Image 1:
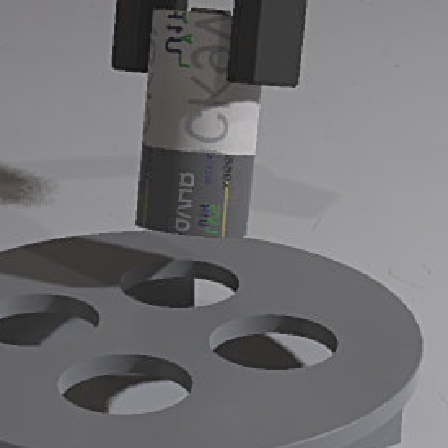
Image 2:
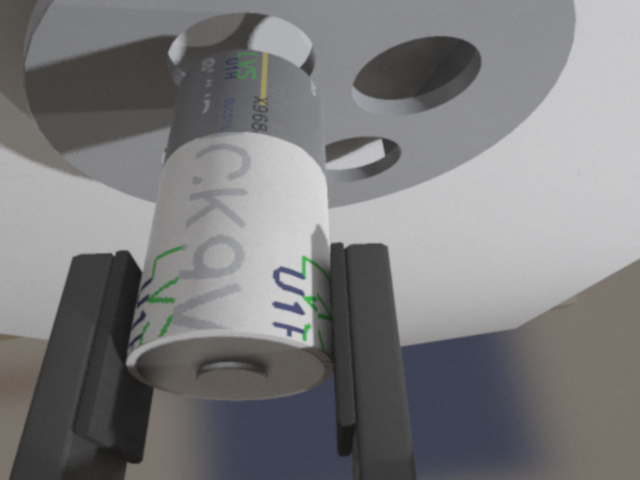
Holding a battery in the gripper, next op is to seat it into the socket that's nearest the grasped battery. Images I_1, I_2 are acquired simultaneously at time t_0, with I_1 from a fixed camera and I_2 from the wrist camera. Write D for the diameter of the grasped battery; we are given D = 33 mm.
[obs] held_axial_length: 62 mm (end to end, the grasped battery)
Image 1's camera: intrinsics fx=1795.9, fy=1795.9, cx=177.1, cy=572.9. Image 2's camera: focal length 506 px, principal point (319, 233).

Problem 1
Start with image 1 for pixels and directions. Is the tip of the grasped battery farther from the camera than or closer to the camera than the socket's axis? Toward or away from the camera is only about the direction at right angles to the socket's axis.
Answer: Farther
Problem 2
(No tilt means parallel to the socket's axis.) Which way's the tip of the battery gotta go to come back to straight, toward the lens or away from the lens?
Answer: Away
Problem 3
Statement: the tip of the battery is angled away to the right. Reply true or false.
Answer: false
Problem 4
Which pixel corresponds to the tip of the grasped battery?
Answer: (191, 230)
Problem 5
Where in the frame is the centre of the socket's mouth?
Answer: (179, 282)
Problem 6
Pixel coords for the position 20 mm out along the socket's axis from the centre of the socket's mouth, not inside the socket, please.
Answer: (179, 219)
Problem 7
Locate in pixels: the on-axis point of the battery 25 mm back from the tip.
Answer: (199, 143)
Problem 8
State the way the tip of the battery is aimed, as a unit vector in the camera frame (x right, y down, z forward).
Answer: [-0.09, 0.96, 0.28]
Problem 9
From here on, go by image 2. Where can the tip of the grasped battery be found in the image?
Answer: (250, 110)
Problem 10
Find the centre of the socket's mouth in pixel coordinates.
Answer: (243, 66)
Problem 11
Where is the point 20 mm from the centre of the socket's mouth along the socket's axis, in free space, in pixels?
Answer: (251, 137)
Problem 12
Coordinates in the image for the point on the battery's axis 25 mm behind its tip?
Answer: (244, 196)
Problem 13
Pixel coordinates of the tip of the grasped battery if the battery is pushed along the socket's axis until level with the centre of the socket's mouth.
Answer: (244, 54)
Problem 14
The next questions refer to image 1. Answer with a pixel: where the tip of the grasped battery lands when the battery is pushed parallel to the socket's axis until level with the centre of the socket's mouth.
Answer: (190, 279)
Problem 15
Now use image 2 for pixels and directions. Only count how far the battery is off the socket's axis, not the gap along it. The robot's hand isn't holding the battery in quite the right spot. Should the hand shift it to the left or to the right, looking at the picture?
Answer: It should shift it to the left.
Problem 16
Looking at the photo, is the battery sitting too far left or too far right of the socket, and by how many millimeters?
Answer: Too far right, 0.6 mm
